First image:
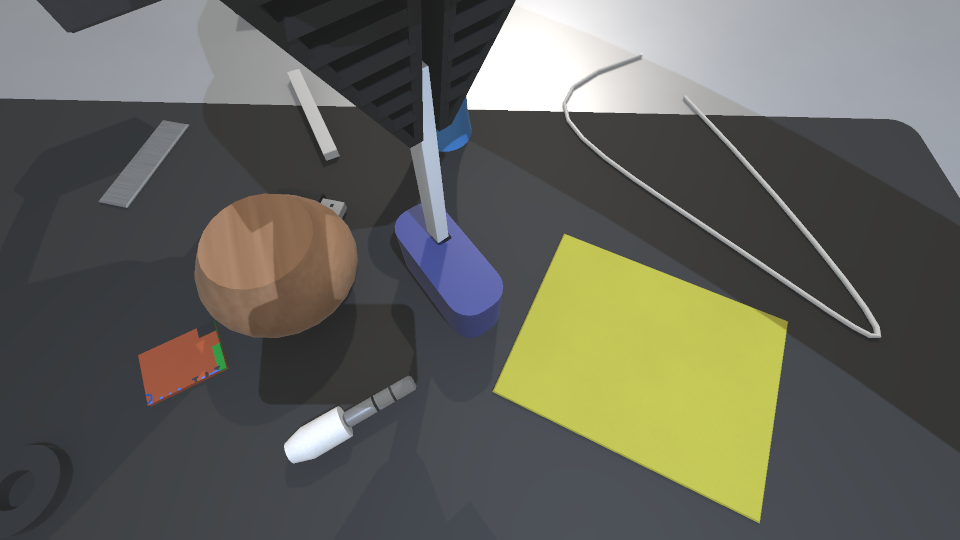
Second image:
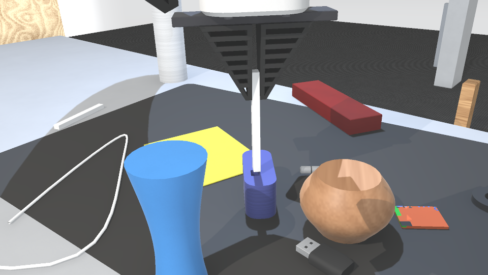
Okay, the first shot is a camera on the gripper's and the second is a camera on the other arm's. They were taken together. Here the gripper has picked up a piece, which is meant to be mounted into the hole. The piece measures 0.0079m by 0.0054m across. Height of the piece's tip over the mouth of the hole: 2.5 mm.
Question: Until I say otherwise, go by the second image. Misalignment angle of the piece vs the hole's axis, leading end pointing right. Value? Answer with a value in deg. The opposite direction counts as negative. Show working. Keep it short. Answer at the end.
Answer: Leading end at (256, 169)
50 mm back along its center line: (255, 106)
If it were straight, that would be at (255, 106)
The difference has a component of 0.0 px left
At about 1.43 px/mm, that's 0.0 / 1.43 = 0.0 mm
Its top leans asin(0.0 / 50) = 0° that way
Answer: 0

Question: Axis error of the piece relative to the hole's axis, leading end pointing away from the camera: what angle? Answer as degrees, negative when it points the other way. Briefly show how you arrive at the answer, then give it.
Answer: If it were straight, the piece would be seen about 60° from end-on
It's seen about 60° from end-on
Its top leans 60 - 60 = 0°
Answer: 0

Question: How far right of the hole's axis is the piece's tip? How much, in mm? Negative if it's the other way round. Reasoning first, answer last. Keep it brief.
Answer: Leading end at (256, 169), hole at (255, 172)
Gap along the axis ≈ 2.5 mm
Pushed straight in, it lands at (256, 172)
Its miss has a component of 1.5 px right
Scale that way ≈ 1.33 px/mm
Offset = 1.5 / 1.33 = 1.1 mm
Answer: 1.1

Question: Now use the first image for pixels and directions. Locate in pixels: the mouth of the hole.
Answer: (439, 234)

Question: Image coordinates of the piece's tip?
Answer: (437, 233)

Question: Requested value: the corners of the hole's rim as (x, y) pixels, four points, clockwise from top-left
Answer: (427, 231), (440, 223), (452, 238), (439, 245)

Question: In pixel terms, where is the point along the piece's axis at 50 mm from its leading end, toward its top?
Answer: (423, 142)

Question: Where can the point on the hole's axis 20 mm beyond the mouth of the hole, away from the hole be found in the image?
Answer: (435, 205)

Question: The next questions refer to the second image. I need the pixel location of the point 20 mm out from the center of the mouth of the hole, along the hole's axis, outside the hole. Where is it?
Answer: (254, 149)

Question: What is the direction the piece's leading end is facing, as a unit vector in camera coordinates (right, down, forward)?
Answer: [0.03, 0.91, 0.42]

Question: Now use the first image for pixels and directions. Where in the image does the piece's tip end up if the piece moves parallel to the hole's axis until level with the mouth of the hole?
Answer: (438, 236)
